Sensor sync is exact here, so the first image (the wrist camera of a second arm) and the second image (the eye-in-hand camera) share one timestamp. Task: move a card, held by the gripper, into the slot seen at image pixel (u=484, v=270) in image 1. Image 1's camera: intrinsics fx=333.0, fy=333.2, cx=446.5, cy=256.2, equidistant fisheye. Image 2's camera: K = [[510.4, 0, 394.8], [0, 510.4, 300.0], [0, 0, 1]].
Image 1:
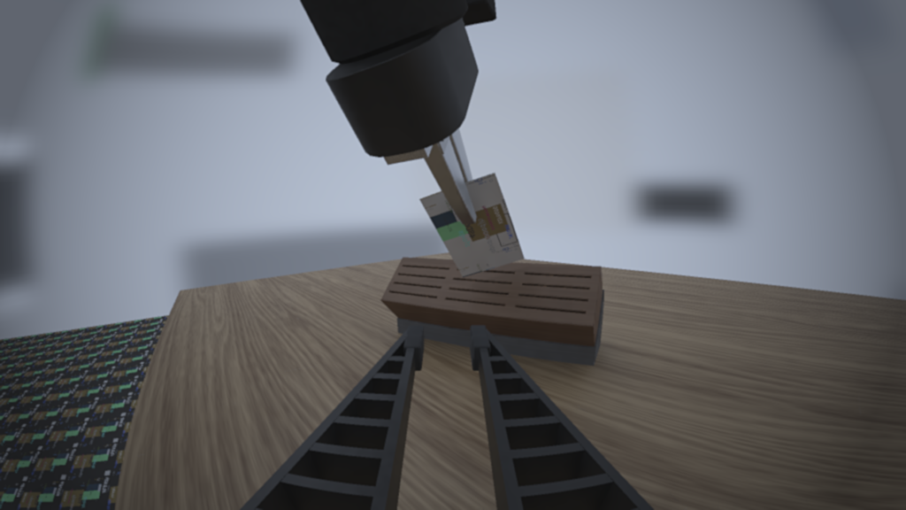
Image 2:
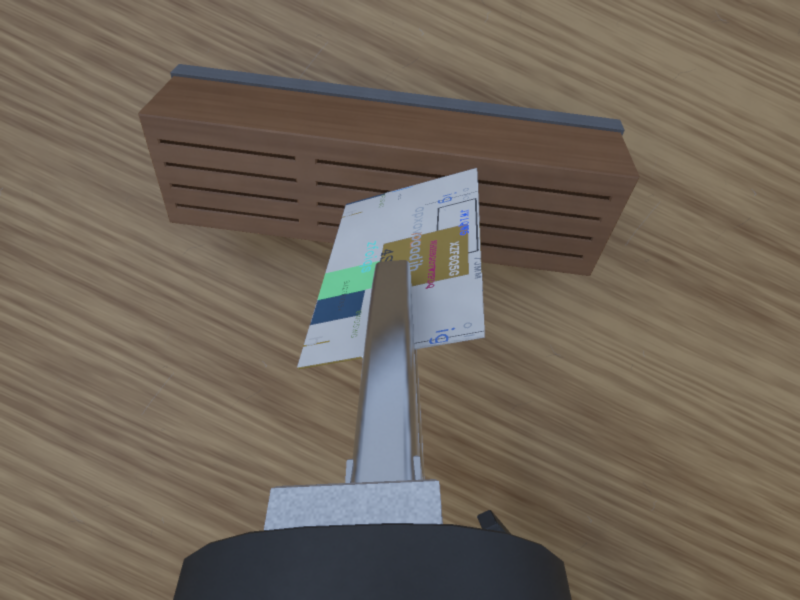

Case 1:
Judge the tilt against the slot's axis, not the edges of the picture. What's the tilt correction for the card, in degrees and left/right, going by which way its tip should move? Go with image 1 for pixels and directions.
2° right

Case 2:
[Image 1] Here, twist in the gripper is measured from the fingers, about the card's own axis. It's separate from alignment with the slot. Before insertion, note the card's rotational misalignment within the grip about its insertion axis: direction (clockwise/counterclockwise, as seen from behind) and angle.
Counterclockwise, 15°

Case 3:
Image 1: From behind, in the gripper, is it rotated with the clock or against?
against

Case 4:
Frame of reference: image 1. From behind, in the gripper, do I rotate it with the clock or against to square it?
with

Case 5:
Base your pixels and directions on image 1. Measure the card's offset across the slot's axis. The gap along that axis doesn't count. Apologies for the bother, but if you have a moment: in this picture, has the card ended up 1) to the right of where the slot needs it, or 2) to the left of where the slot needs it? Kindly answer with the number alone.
1

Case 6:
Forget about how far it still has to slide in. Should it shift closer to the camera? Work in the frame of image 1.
No

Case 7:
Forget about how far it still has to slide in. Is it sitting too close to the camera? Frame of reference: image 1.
Yes

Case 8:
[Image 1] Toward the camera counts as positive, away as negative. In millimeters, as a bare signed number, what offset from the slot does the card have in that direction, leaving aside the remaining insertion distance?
7.9

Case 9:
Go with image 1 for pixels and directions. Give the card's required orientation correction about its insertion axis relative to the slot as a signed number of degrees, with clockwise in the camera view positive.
25°

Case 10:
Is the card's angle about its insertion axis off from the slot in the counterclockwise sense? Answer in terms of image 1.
Yes.

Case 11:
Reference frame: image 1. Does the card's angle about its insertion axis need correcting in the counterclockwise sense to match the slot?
No.

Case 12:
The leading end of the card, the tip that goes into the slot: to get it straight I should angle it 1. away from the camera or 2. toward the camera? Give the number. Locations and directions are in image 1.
1

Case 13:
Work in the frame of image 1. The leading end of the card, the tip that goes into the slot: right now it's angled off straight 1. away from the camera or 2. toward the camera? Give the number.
2

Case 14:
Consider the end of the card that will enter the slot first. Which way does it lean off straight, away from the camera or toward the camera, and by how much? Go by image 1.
Toward the camera, 2°
